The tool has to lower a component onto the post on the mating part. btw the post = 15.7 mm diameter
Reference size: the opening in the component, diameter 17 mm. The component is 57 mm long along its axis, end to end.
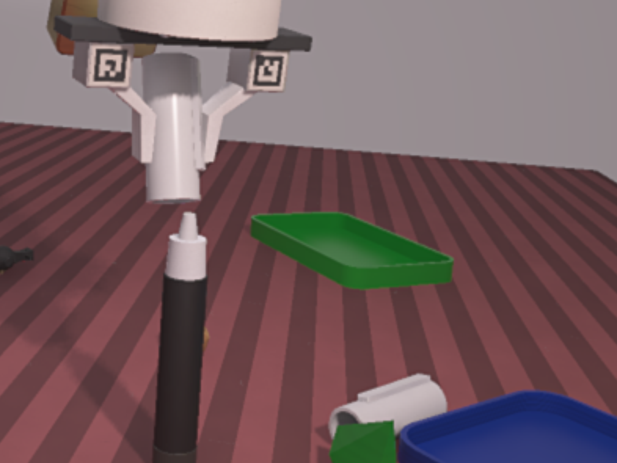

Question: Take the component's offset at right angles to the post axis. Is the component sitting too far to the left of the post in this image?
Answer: Yes
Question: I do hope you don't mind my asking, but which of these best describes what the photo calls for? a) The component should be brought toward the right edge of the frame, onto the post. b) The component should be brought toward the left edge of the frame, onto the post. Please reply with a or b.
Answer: a
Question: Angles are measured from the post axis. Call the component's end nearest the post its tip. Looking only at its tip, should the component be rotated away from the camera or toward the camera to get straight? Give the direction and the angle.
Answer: Away from the camera, 17°
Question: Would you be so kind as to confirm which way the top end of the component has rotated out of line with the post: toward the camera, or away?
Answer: Away
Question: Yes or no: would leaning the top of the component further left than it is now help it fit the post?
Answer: no
